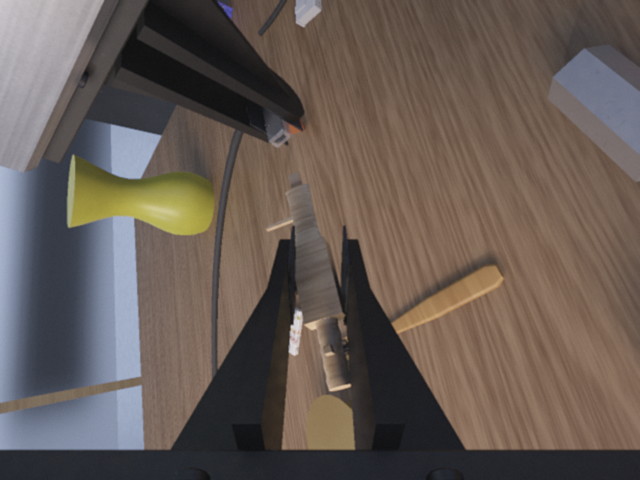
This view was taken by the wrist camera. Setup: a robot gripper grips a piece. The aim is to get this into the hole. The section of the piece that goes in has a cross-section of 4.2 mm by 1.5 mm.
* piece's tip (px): (294, 174)
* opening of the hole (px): (280, 139)
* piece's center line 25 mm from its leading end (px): (306, 230)
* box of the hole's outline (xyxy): [274, 133, 286, 144]
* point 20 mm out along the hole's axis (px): (289, 179)
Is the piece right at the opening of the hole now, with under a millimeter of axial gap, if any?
no
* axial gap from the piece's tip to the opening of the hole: 11.4 mm
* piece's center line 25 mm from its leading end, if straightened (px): (307, 229)
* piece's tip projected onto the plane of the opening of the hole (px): (289, 153)
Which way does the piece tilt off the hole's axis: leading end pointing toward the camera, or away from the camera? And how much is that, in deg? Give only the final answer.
1° toward
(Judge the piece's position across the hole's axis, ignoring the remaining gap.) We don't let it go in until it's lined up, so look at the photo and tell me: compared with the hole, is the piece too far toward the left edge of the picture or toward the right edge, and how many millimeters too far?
Toward the right edge, 2.0 mm
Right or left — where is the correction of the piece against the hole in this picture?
Left
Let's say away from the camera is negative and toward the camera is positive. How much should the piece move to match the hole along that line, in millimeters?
+7.6 mm
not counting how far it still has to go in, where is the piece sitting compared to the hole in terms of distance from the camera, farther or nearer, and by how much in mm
farther, 7.6 mm
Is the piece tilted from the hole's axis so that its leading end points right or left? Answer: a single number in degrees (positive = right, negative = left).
1
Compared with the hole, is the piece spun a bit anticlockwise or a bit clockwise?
clockwise
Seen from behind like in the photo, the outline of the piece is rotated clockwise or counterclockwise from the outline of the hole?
clockwise
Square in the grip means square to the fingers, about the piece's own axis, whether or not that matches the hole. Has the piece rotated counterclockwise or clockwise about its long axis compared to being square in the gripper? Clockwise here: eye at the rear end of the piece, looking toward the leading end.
counterclockwise
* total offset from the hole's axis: 7.8 mm
